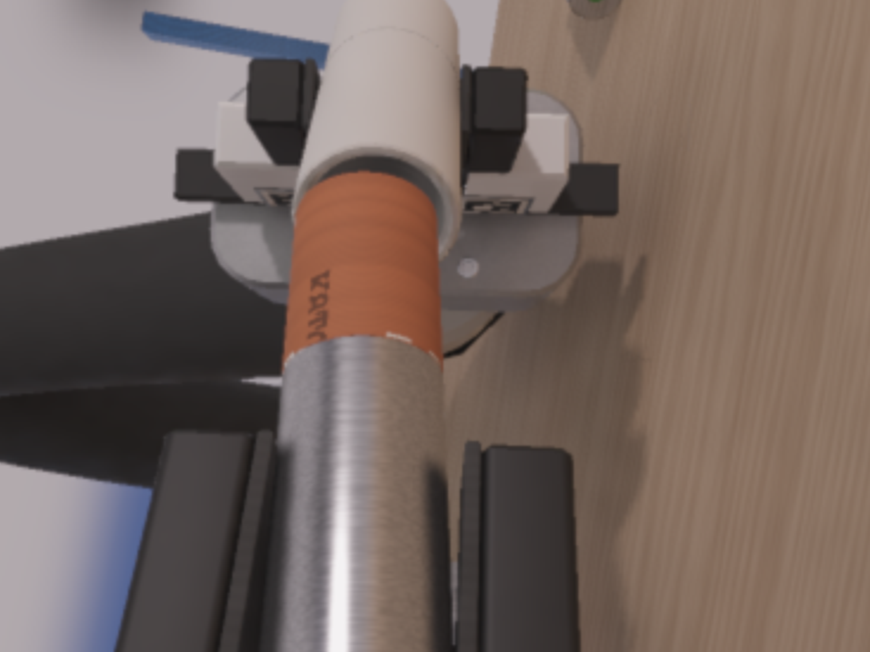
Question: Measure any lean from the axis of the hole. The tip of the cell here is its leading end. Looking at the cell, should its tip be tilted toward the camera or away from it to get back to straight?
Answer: away

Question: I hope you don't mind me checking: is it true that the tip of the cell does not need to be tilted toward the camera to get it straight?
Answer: Yes

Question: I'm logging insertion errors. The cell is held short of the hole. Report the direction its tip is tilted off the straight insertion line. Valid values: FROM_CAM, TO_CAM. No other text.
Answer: TO_CAM

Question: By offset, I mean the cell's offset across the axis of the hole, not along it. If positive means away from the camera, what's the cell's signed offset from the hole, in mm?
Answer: -8.3 mm

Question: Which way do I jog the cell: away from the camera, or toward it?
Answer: away

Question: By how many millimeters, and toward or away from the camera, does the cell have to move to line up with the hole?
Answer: 8.3 mm away from the camera.

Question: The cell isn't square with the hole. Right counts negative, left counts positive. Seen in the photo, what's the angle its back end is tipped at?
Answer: -4°

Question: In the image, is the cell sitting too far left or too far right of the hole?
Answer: Left

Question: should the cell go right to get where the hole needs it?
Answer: yes
